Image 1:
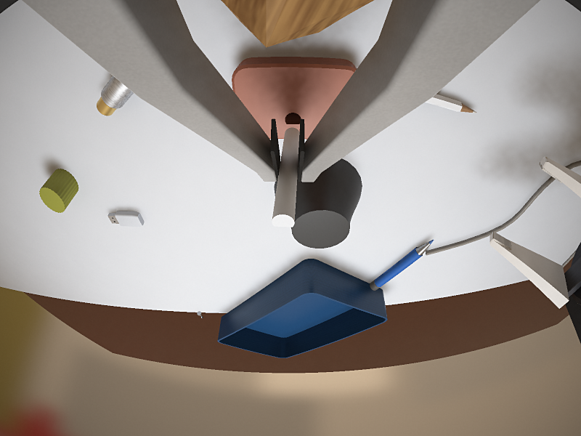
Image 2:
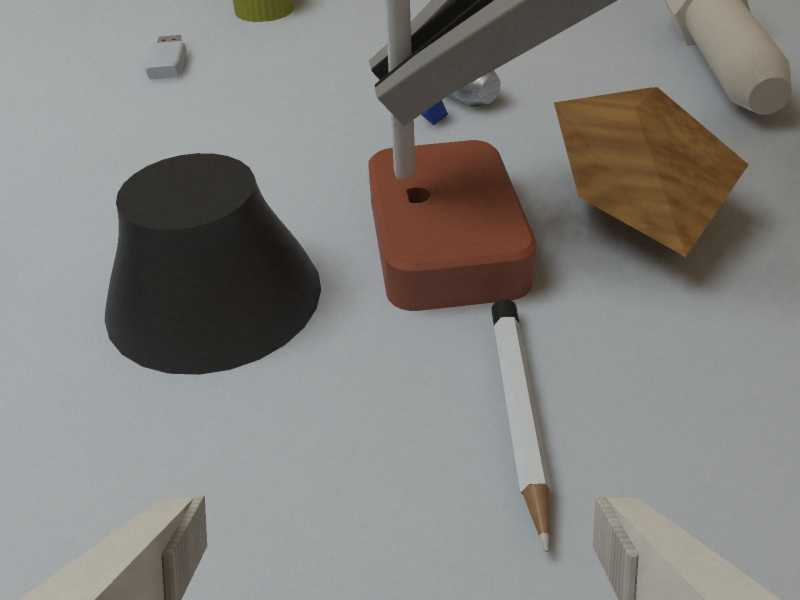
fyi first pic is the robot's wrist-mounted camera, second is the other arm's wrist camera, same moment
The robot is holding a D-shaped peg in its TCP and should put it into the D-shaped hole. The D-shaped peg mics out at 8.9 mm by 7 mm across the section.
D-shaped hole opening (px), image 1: (293, 119)
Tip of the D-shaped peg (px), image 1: (292, 134)
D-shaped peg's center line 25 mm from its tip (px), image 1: (289, 157)
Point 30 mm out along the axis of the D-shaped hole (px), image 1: (291, 145)
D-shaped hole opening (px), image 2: (416, 195)
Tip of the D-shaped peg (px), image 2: (402, 172)
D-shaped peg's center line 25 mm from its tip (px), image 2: (399, 104)
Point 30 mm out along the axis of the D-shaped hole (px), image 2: (414, 117)
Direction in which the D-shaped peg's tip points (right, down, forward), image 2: [0.04, 0.76, 0.64]
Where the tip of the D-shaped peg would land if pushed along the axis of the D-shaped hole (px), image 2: (403, 196)
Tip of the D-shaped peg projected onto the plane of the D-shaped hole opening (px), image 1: (292, 126)

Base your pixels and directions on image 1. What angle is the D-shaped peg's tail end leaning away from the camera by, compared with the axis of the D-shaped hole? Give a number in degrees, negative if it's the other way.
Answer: 0

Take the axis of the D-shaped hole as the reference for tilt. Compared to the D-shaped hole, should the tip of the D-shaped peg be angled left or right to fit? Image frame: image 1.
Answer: Left.

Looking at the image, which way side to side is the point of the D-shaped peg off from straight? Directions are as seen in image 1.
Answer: Right

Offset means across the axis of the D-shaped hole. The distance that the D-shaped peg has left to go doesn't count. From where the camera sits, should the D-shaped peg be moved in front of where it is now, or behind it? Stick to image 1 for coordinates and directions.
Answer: in front

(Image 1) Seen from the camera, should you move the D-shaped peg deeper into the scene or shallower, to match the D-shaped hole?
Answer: Shallower

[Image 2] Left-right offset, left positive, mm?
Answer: 5 mm

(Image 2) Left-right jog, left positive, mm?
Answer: -5 mm
